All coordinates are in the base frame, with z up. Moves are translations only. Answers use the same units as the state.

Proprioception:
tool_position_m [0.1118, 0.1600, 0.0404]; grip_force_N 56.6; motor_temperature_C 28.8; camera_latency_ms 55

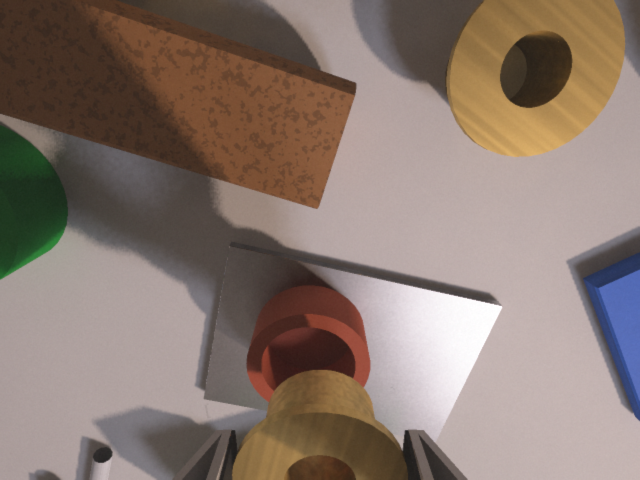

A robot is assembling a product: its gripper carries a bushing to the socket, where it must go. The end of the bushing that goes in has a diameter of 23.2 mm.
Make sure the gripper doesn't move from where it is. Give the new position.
[0.1118, 0.1600, 0.0404]
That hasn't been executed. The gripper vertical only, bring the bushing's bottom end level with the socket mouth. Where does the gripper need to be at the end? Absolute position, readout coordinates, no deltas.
[0.1118, 0.1600, 0.0279]
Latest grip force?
56.6 N
